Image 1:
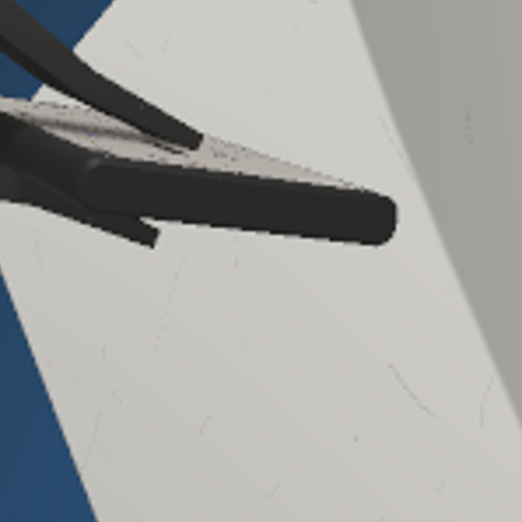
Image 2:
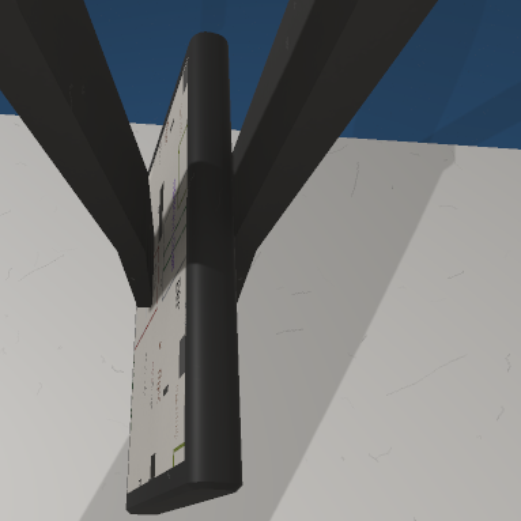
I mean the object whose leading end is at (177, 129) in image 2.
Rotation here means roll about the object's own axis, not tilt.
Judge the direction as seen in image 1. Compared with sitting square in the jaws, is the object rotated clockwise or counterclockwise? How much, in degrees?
Counterclockwise, 16 deg
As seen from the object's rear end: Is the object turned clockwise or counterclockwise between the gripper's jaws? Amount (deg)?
Clockwise, 16 deg
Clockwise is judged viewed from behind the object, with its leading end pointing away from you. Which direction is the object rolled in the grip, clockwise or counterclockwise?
Clockwise
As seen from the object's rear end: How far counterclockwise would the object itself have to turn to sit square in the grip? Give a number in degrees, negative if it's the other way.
16
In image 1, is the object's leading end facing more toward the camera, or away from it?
Toward
